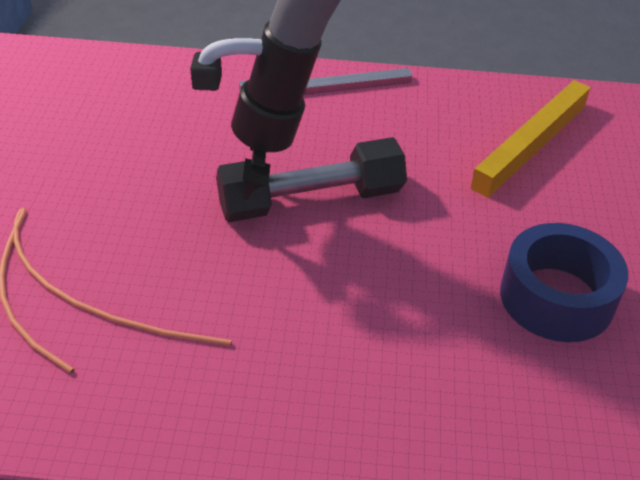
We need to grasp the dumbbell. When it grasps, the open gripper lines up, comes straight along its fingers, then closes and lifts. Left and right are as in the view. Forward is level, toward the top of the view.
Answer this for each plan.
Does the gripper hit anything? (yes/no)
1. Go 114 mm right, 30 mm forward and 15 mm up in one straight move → no
